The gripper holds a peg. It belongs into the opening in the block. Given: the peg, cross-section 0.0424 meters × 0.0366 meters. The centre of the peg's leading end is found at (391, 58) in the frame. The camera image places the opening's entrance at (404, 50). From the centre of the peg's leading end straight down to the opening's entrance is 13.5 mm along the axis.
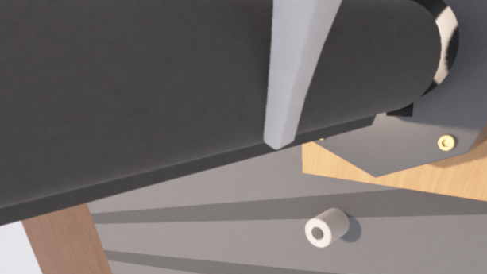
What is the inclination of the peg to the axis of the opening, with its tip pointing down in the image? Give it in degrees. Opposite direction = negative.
1

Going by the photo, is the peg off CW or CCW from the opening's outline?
It's off 24° CW.
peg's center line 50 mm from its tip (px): (296, 68)
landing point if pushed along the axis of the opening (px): (406, 55)

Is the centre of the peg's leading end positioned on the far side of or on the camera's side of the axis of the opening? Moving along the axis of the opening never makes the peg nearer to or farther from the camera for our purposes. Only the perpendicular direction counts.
camera's side

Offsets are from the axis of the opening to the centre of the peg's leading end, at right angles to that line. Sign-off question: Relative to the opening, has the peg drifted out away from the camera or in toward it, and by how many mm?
In toward the camera, 1.0 mm

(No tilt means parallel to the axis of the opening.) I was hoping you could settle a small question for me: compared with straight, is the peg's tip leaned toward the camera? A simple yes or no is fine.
Yes
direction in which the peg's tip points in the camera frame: [0.78, -0.30, 0.55]
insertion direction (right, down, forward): [0.71, -0.34, 0.62]
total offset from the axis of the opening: 2.4 mm
